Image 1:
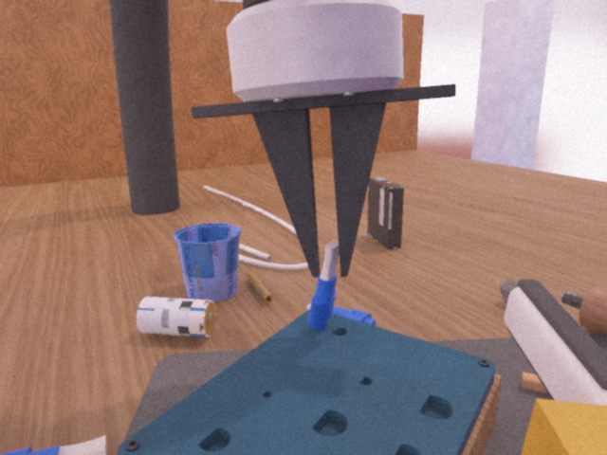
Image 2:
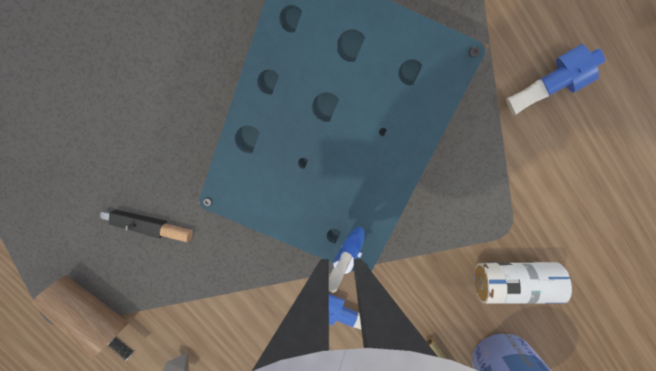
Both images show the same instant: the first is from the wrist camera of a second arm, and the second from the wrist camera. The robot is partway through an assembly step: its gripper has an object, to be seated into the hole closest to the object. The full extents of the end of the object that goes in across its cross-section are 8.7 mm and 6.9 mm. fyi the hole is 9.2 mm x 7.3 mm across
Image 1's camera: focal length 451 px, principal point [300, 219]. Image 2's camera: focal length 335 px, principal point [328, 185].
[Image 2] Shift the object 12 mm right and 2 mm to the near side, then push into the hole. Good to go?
No. That move goes the wrong way. Tilt the object's back end 10° right and 5° to the far side, pivoting on its tip. Shift the object 12 mm left and 2 mm to the near side. Then slide it straight in.
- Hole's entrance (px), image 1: [339, 331]
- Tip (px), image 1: [318, 326]
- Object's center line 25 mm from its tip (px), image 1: [325, 289]
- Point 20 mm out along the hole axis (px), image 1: [339, 299]
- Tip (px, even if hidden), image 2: [355, 240]
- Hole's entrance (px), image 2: [334, 236]
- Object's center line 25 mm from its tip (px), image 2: [347, 256]
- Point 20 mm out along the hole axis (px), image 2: [332, 251]
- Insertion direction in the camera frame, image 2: [0.07, -0.25, 0.96]
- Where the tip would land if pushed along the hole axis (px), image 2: [355, 240]
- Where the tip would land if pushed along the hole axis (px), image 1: [318, 327]
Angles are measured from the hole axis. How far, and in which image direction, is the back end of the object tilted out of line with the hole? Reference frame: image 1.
9° to the right
